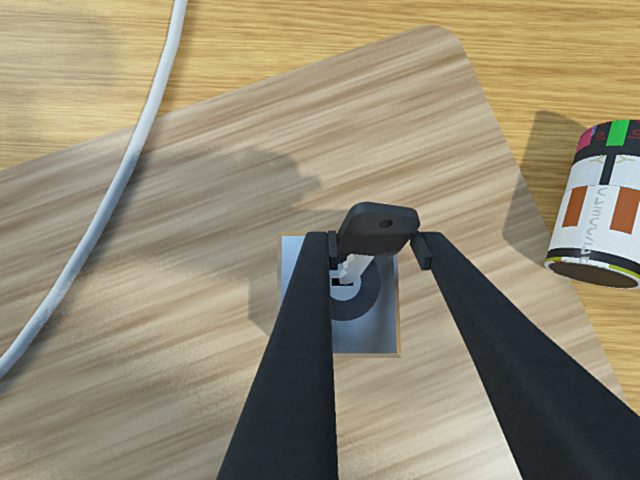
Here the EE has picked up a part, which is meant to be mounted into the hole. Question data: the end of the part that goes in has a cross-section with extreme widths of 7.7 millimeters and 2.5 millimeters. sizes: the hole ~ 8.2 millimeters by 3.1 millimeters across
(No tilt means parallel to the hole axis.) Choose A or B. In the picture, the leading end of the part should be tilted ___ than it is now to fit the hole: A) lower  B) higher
B

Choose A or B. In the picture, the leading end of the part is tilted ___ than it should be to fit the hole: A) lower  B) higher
A

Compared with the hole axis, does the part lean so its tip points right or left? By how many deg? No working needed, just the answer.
Left, 16 degrees

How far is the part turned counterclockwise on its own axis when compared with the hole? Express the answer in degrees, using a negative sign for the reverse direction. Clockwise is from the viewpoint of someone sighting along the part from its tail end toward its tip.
0

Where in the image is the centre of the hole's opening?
(342, 281)

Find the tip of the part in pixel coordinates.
(342, 281)

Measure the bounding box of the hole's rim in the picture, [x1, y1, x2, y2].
[331, 277, 353, 286]

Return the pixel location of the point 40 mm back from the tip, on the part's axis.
(389, 211)

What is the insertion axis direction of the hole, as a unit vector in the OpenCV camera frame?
[0.00, 0.14, 0.99]

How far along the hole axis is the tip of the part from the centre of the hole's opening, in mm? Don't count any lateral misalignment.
Can't tell exactly when looking along the axis: about 0 to 9 mm. A look from the side would help.

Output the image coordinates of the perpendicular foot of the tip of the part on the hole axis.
(343, 281)

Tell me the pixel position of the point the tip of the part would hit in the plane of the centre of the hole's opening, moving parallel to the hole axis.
(342, 281)
